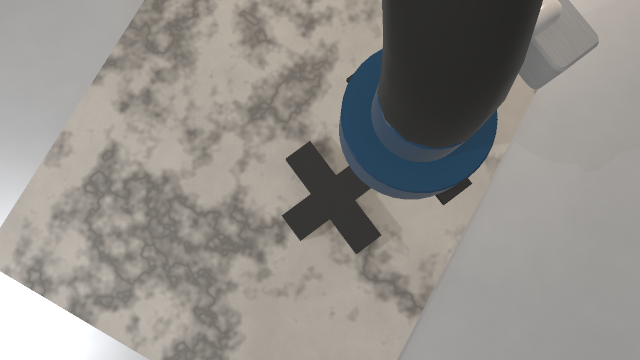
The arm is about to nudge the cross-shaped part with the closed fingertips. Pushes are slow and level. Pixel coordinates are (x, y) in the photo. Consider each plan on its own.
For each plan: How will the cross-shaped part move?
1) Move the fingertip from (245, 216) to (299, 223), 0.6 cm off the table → It slides, and turns counterclockwise by about 15° (seen from above).
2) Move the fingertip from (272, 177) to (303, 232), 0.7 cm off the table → It slides, and turns counterclockwise by about 30° (seen from above).
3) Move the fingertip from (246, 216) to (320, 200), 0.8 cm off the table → It slides, and turns counterclockwise by about 15° (seen from above).
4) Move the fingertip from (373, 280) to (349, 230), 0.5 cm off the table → It slides along with almost no turn.
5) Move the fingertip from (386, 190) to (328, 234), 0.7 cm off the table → It slides, and turns clockwise by about 40° (seen from above).
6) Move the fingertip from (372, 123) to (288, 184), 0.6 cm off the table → It slides, and turns counterclockwise by about 45° (seen from above).
